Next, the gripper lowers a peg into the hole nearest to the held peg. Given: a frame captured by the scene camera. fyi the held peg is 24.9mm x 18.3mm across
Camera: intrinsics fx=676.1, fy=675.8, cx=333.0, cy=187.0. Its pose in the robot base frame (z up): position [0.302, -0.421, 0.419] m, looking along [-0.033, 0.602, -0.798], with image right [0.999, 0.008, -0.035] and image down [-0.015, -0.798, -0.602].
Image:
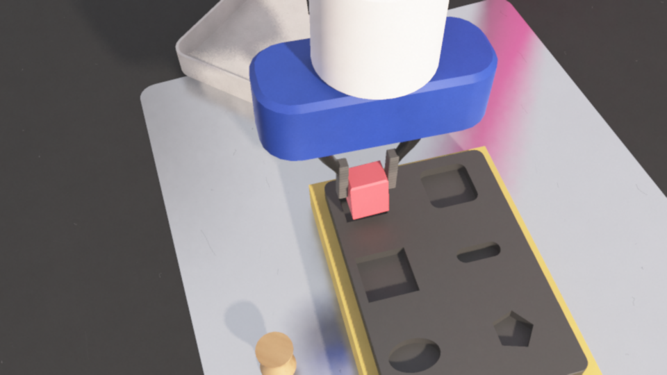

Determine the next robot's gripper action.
Tilt the peg's back end 2 degrees to the right, pivoting on its lower end. Move the peg 3.2 mm to the left and 5.5 mm further from the camera. Then push it straight in.
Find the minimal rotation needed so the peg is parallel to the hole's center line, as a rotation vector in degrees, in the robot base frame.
[-1, 2, 0]
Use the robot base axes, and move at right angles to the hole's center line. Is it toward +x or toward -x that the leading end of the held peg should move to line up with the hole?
-x
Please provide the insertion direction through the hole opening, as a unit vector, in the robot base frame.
[0.00, 0.00, -1.00]
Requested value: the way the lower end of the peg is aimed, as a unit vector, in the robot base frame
[0.04, 0.02, -1.00]
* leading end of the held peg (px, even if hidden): [367, 205]
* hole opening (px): [362, 204]
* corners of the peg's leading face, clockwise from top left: [348, 200], [380, 192], [386, 210], [354, 218]
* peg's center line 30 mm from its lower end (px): [365, 178]
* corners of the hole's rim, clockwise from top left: [339, 196], [378, 188], [387, 212], [347, 221]
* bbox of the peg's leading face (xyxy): [348, 192, 386, 218]
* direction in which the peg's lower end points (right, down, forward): [0.08, 0.59, 0.80]
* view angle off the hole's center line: 36 degrees
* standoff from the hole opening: 7.0 mm
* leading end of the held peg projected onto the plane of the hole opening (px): [367, 211]
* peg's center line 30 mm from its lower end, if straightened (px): [367, 178]
